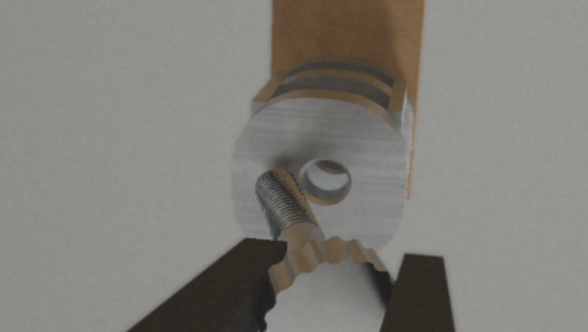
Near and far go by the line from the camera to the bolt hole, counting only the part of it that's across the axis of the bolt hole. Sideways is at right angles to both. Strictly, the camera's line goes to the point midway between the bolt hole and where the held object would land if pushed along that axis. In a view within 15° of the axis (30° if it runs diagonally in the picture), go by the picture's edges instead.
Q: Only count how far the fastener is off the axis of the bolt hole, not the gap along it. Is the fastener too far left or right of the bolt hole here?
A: left
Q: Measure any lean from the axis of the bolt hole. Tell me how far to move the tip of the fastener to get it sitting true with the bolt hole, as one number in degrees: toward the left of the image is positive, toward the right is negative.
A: -20°
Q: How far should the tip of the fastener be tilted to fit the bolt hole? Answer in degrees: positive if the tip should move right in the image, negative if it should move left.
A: +20°
